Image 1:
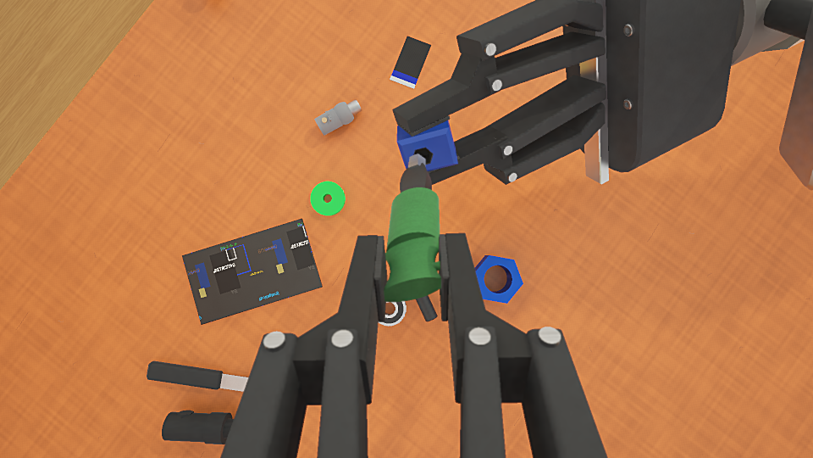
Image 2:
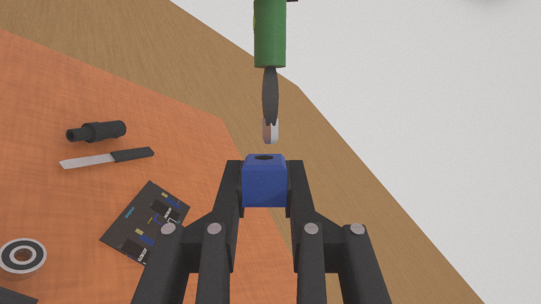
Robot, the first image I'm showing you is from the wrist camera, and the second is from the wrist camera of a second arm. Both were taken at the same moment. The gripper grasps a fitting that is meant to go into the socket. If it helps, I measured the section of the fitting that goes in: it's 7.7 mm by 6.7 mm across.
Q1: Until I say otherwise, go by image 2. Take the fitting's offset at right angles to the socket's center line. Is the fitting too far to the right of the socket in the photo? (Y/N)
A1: Y
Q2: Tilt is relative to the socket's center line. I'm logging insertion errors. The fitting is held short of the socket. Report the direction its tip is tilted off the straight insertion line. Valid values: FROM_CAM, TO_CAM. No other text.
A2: TO_CAM
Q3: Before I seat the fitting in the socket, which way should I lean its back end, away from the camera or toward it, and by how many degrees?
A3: Toward the camera, by 2 degrees.
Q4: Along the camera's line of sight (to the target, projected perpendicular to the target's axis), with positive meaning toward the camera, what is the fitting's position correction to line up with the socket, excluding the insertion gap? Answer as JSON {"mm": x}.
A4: {"mm": 1.8}
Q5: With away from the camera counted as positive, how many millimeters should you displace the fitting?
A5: -1.8 mm
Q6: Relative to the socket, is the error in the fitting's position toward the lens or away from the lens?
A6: Away from the lens
